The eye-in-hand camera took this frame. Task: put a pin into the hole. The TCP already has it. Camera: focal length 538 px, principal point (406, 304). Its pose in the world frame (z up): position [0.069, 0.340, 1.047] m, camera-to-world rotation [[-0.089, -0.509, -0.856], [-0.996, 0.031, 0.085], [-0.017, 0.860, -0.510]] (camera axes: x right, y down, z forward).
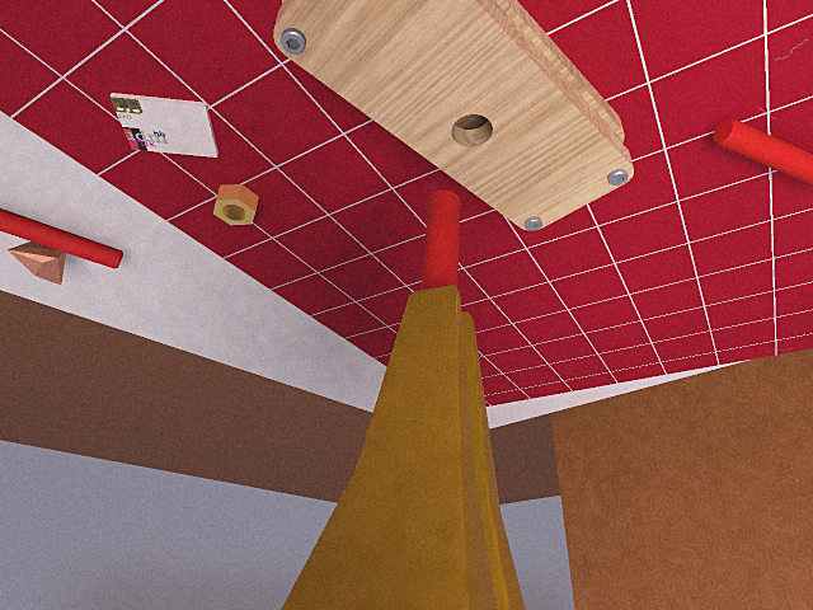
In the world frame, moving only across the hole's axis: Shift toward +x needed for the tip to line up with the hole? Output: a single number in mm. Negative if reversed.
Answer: 7.9
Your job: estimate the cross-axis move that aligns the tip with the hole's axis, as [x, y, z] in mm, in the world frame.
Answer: [7.9, -9.0, 0.0]
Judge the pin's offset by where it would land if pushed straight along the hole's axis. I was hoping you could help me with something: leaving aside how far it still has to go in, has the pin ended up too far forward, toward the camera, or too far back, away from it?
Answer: back
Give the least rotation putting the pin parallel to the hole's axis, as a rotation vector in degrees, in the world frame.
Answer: [3, -6, 0]
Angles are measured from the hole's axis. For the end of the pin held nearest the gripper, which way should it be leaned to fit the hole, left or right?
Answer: right
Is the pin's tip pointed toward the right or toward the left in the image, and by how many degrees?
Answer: Toward the right, 3°
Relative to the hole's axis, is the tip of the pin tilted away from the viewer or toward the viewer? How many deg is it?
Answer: 6 deg away
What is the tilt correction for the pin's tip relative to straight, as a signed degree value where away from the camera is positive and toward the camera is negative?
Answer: -6°
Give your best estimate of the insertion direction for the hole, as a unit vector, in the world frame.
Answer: [0.00, 0.00, -1.00]
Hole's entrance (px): (471, 131)
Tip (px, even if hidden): (444, 199)
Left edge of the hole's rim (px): (451, 132)
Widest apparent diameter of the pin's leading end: 25 px
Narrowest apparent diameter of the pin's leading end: 19 px
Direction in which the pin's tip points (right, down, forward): [0.08, -0.81, 0.58]
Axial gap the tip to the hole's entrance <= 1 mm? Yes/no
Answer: No
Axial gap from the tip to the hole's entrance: 20.2 mm
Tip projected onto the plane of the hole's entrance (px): (443, 152)
